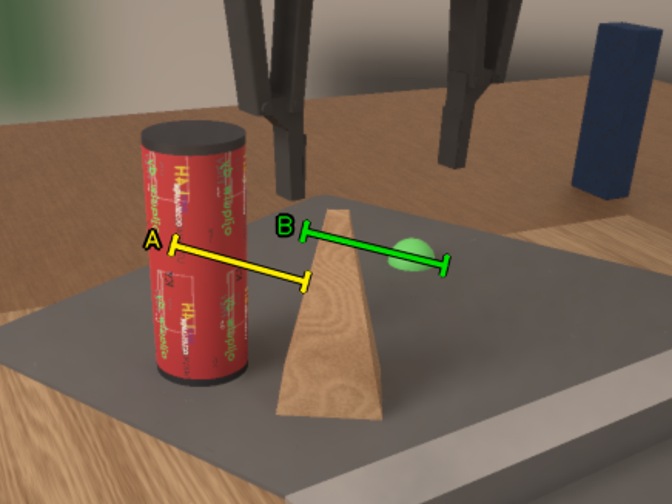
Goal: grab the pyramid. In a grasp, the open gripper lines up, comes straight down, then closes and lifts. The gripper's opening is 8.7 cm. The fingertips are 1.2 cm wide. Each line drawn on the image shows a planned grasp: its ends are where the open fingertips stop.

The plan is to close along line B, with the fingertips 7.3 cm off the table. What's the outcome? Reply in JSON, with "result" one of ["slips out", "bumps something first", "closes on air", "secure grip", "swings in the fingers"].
{"result": "closes on air"}
